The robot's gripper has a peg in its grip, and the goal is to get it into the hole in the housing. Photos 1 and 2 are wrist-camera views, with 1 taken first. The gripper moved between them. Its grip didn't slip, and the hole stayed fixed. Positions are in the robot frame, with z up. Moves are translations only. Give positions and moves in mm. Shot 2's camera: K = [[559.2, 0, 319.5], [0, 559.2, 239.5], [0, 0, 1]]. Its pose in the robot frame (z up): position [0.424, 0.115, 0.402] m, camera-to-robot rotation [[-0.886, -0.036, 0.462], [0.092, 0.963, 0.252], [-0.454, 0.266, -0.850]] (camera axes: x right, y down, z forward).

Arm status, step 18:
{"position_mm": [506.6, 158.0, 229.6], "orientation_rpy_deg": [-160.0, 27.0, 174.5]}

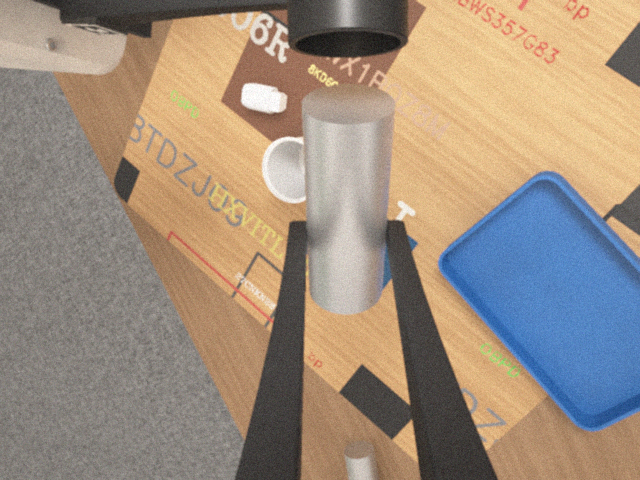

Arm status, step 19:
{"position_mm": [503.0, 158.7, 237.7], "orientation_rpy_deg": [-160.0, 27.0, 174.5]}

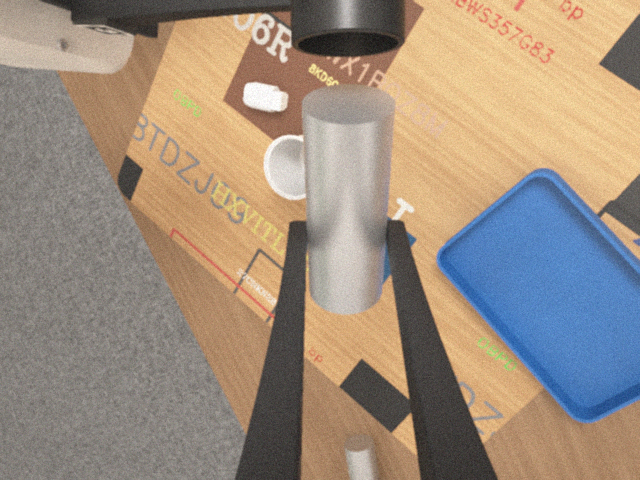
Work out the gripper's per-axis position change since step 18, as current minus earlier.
[-3.6, 0.7, 8.1]
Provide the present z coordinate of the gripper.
237.7 mm
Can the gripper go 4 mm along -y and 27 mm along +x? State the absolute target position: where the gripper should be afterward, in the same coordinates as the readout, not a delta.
[530.0, 154.7, 237.7]
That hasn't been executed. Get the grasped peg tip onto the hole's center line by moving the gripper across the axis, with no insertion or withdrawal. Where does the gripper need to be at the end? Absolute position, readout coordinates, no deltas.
[502.0, 158.3, 239.9]
